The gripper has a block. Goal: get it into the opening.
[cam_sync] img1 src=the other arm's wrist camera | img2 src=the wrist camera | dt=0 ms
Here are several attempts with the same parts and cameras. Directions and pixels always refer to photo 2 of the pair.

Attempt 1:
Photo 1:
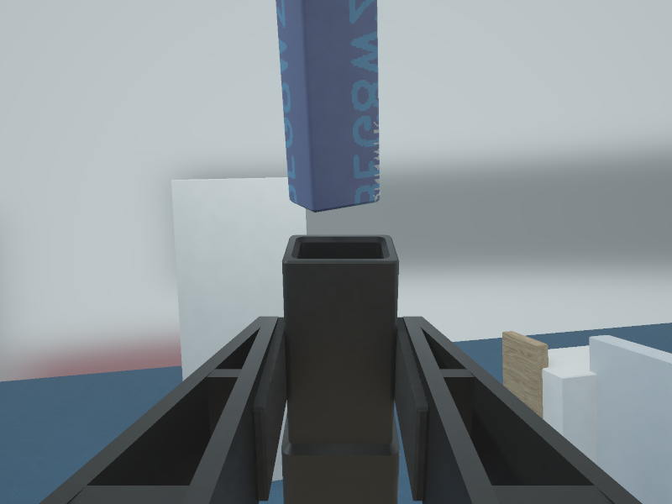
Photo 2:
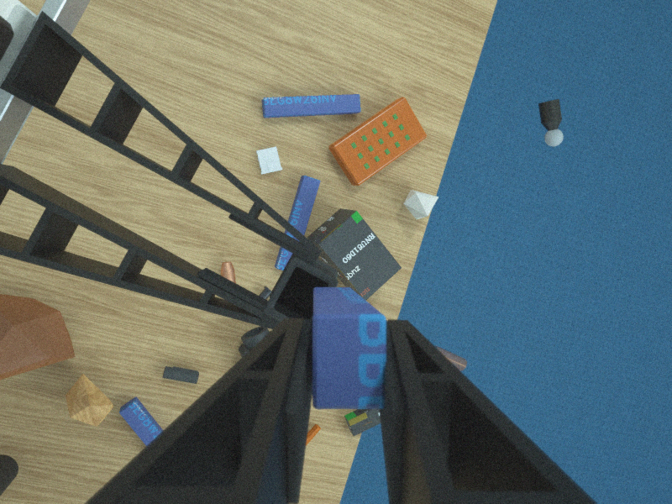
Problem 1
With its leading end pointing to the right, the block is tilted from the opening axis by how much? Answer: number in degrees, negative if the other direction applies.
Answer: 0

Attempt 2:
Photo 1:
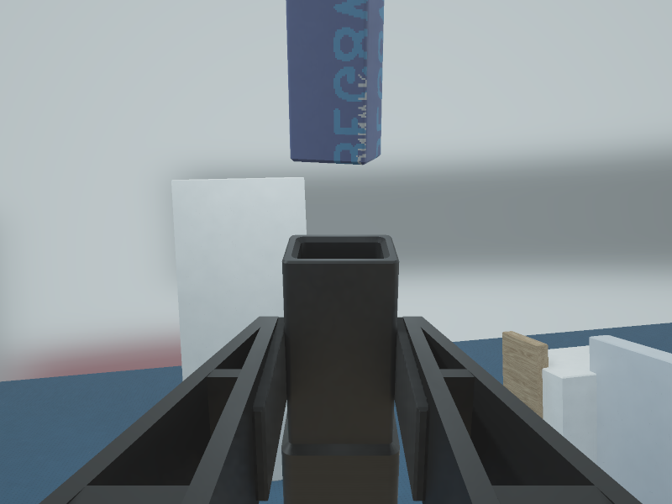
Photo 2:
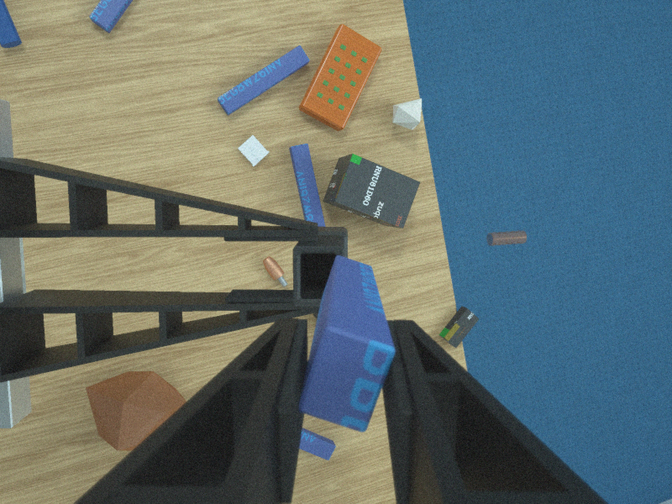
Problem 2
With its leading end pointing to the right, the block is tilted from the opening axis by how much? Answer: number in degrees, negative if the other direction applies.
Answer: 0

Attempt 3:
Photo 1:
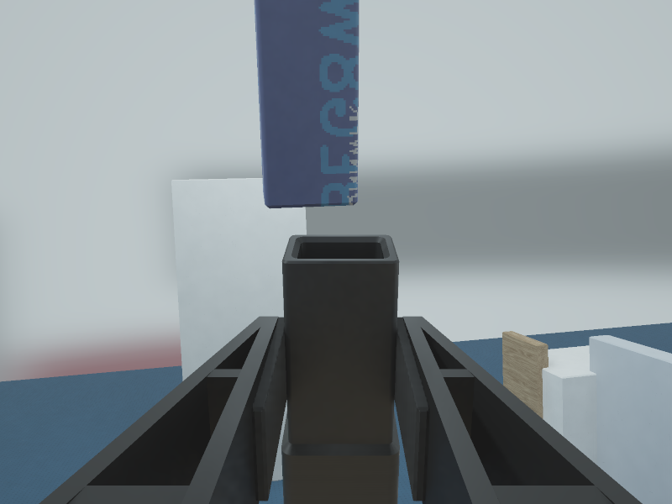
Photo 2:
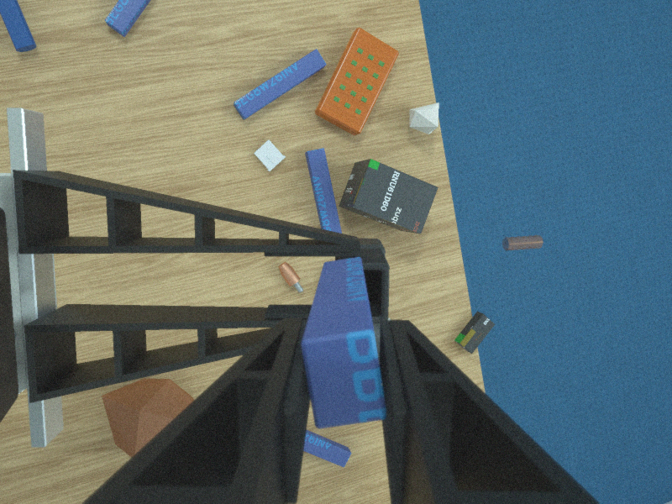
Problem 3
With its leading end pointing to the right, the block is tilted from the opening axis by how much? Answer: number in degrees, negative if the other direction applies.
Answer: 0
